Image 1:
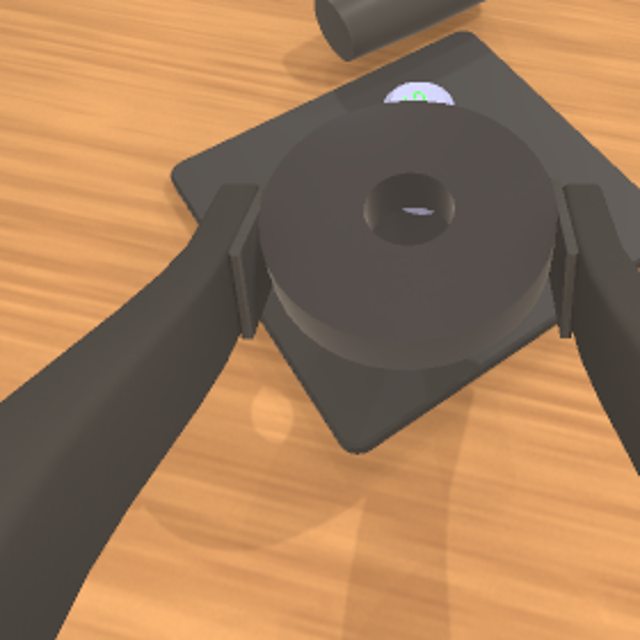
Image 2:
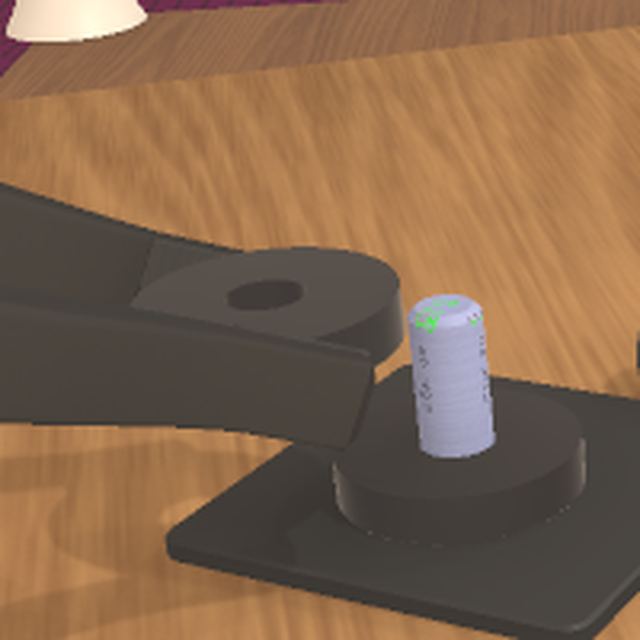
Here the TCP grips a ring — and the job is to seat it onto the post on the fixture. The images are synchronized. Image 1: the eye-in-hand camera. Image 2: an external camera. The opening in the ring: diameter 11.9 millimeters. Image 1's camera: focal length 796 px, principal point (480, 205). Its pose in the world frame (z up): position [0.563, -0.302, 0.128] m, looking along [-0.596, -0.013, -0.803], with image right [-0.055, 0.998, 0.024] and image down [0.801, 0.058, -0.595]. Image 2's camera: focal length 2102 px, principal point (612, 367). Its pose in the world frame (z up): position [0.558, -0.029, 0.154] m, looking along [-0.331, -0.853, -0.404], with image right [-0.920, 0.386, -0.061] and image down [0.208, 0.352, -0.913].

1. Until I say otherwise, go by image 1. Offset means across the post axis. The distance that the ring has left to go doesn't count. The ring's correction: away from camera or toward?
Away from the camera.
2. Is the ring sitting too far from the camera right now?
No
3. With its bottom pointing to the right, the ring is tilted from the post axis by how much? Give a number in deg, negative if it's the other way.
0
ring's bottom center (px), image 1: (412, 241)
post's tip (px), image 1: (418, 101)
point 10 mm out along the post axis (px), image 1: (415, 54)
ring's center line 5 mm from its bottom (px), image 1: (410, 221)
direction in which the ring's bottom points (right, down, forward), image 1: [-0.02, 0.59, 0.80]
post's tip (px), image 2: (443, 305)
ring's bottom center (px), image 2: (272, 345)
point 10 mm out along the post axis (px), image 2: (437, 243)
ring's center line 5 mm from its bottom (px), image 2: (267, 313)
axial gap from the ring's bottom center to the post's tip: 0.000 m
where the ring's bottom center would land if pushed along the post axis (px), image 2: (272, 346)
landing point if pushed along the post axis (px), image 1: (412, 242)
